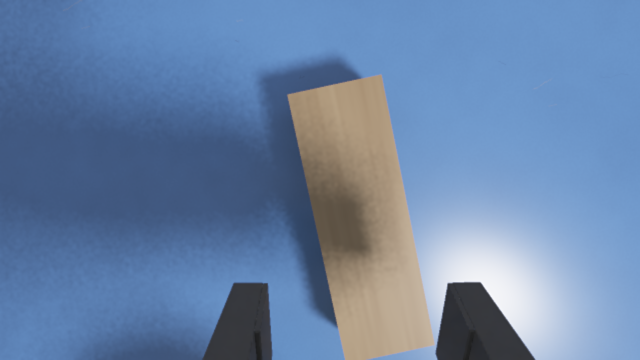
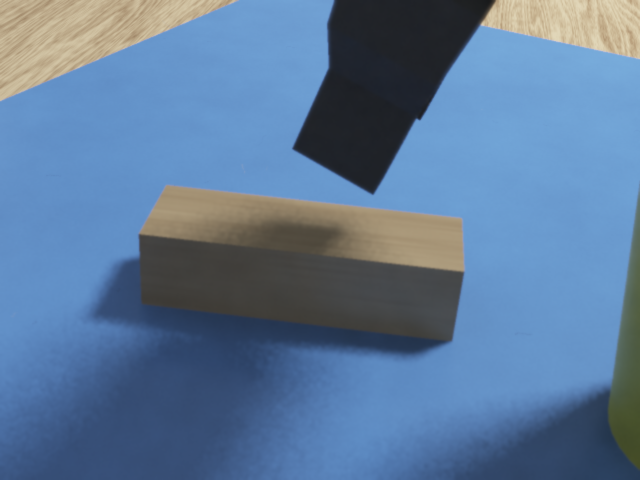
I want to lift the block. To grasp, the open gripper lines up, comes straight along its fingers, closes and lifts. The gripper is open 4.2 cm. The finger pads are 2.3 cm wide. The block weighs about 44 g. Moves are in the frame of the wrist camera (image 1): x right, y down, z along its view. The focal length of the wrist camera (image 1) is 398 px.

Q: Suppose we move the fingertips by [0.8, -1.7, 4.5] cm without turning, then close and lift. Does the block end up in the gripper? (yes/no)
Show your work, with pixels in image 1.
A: Open fingertips: [307, 229] and [424, 229]
Their height above the table: 1.7 cm
Way in: clear.
The fingers overlap it by 1.3 cm from their tips.
Width at the pads: 3.7 cm
Once gripped, the pads press on it head-on.
Weight: about 44 g
Center of mass: [359, 217]
The pads can hold that.
Answer: yes

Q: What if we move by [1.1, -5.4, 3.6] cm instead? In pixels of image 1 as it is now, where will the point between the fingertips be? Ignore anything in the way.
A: [379, 121]

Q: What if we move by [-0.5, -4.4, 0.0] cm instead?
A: [333, 143]

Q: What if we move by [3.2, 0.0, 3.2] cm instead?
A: [445, 285]

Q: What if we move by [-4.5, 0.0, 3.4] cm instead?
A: [212, 283]

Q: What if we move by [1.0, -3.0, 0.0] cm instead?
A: [398, 196]

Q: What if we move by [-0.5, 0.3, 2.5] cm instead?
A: [331, 299]
